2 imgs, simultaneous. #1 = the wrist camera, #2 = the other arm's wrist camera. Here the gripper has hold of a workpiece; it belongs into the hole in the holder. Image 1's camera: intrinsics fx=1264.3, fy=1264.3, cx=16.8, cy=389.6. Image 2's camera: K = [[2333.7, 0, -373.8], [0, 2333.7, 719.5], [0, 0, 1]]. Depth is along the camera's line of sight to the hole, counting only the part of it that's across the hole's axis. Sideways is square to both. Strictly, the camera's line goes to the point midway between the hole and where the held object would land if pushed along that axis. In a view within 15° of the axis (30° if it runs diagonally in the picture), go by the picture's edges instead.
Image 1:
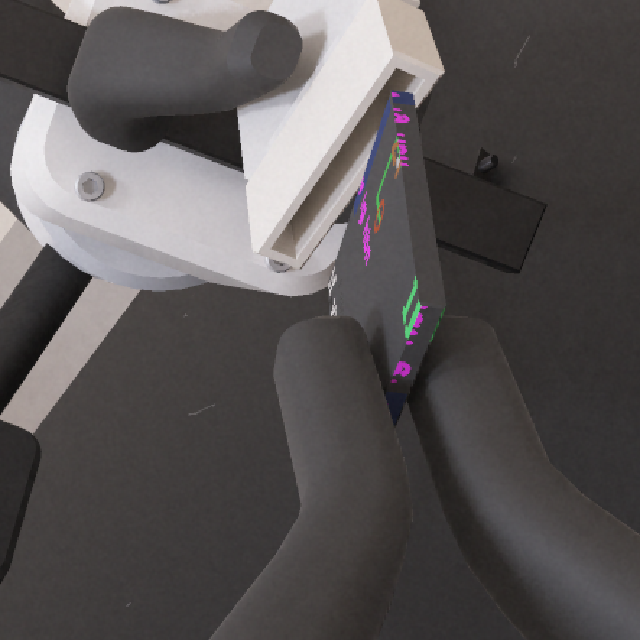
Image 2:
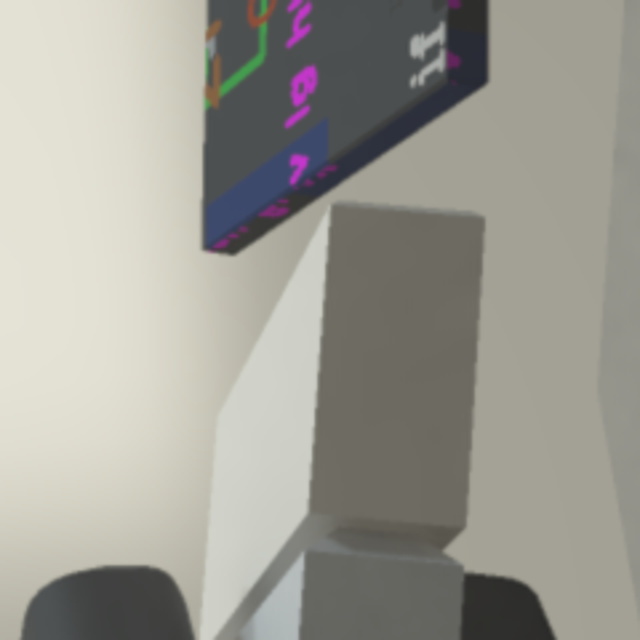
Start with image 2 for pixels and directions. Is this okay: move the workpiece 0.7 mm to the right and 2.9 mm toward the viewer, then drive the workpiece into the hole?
No. Tilt the workpiece's rear end 3 deg to the right and 3 deg away from the viewer, pivoting on its leading end. Roll it 17 deg clockwise, as seen from its rear end. Then make that move, and guide it straight in.
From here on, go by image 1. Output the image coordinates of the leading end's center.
[367, 193]
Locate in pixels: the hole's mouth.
[343, 169]
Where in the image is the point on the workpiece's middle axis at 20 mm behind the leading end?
[380, 320]
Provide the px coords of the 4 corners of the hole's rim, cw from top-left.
[396, 67], [425, 80], [296, 259], [270, 249]
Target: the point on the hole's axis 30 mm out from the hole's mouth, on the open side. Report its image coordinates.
[381, 351]
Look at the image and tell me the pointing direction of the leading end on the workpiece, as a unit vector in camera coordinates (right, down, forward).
[0.14, -0.69, 0.71]
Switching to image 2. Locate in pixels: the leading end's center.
[330, 178]
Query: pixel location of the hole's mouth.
[335, 321]
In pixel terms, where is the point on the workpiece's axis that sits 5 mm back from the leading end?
[332, 82]
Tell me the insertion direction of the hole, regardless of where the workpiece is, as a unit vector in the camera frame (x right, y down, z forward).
[-0.12, 0.98, -0.18]
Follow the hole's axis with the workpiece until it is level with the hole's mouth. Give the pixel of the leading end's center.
[318, 343]
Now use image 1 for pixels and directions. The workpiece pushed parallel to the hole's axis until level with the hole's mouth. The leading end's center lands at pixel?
[357, 147]
